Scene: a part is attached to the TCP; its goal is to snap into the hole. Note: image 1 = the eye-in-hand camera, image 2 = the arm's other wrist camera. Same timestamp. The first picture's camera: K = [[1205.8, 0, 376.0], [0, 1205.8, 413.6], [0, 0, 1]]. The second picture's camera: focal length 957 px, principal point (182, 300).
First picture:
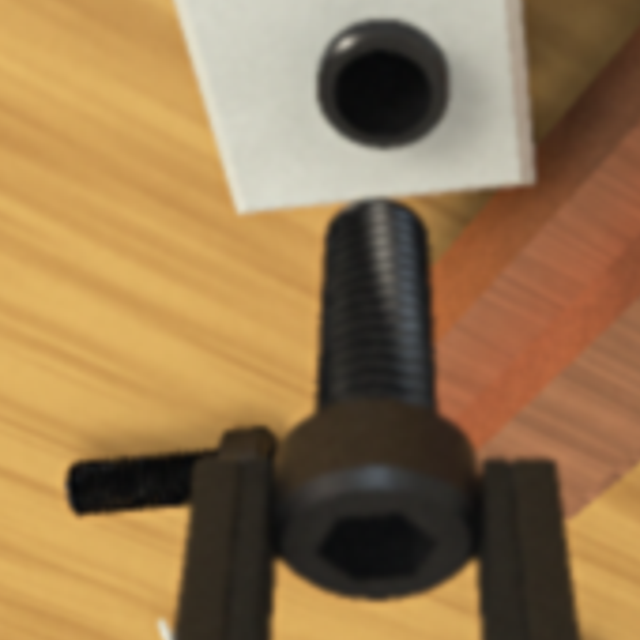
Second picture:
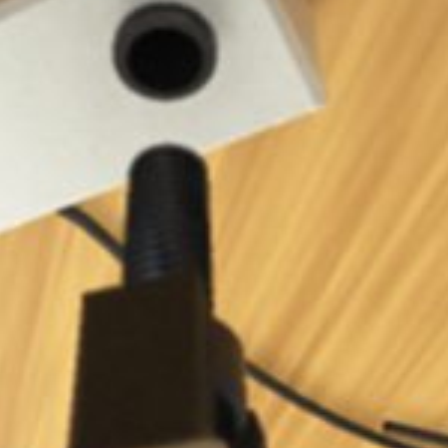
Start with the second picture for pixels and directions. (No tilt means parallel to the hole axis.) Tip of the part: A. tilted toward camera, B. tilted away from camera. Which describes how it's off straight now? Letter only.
B
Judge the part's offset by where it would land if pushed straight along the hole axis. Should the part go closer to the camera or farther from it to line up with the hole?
Farther
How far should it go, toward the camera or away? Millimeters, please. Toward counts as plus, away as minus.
-0.6 mm
